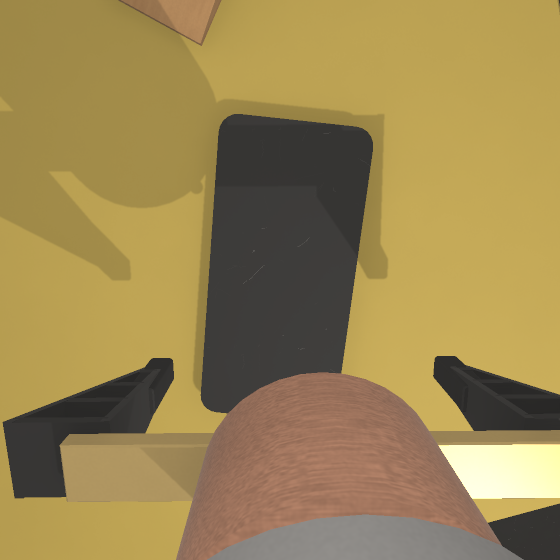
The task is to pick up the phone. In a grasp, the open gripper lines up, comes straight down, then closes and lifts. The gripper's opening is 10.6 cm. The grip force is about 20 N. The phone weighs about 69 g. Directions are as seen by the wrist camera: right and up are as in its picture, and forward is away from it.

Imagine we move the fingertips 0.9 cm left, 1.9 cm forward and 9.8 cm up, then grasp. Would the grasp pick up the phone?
Yes.

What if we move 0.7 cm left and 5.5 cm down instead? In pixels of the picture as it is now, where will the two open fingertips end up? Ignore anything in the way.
(157, 502) and (416, 500)

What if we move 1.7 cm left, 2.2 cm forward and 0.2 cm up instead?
(148, 355) and (378, 353)

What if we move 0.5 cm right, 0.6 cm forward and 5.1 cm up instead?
(188, 245) and (439, 244)

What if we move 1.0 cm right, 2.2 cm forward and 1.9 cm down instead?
(207, 400) and (436, 398)
